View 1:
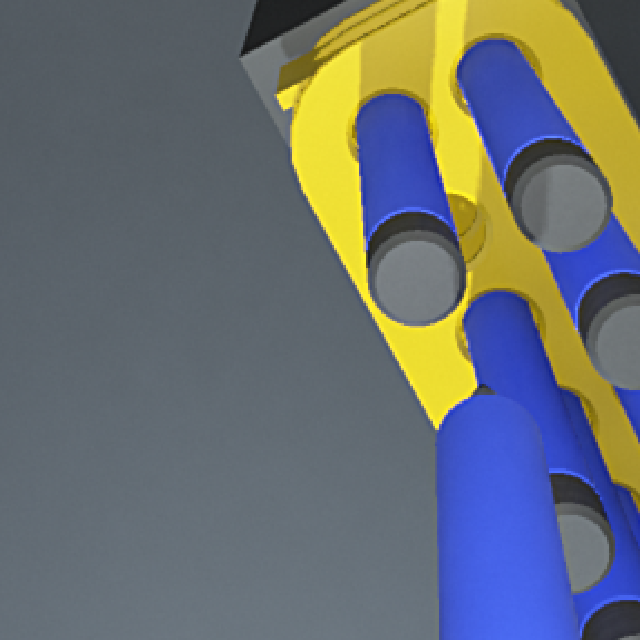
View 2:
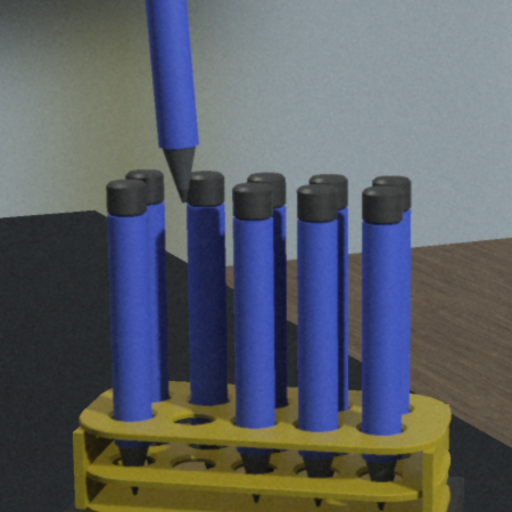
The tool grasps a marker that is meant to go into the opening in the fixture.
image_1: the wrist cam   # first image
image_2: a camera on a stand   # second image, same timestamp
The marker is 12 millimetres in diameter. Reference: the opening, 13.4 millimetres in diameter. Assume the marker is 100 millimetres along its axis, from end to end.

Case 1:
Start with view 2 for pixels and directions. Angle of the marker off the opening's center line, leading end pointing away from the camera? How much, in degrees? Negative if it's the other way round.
1

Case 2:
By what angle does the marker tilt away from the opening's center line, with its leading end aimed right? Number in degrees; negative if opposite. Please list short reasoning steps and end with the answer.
Leading end at [183, 202]
50 mm back along its center line: [168, 35]
If it were straight, that would be at [180, 34]
The difference has a component of 11.4 px left
At about 3.43 px/mm, that's 11.4 / 3.43 = 3.3 mm
Its back end leans asin(3.3 / 50) = 4° that way, so its leading end points right
Answer: 4

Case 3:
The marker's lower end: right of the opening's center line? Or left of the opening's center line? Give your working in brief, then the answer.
Leading end at [183, 202], opening at [193, 417]
Gap along the axis ≈ 67.3 mm
Pushed straight in, it lands at [188, 417]
Its miss has a component of 5.0 px left
Scale that way ≈ 3.25 px/mm
Offset = 5.0 / 3.25 = 1.5 mm
Answer: left

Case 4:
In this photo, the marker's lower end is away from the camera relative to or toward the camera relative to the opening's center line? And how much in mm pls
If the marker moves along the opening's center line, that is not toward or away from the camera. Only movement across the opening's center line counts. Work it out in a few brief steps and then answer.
View 2: leading end at [183, 202], opening at [193, 417]
View 1: leading end at [482, 388], opening at [447, 233]
Let g be the gap along the axis, d the offset away from view 2's camera, and s the offset to the right in view 2
s ≈ -1.5 mm
In view 2 it looks 64.1 mm out along the axis: 0.95 g + 0.31 d = 64.1
In view 1 it looks -0.4 mm across the axis (right is positive): 0.87 d + 0.49 s = -0.4
Solving: g = 67.3 mm, d = 0.4 mm
Answer: away, 0.4 mm
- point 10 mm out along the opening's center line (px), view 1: [451, 252]
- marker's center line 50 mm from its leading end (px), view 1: [504, 593]
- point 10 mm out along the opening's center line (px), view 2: [192, 386]
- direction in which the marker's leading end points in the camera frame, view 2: [0.07, 0.97, 0.23]
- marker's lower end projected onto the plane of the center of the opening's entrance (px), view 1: [442, 225]
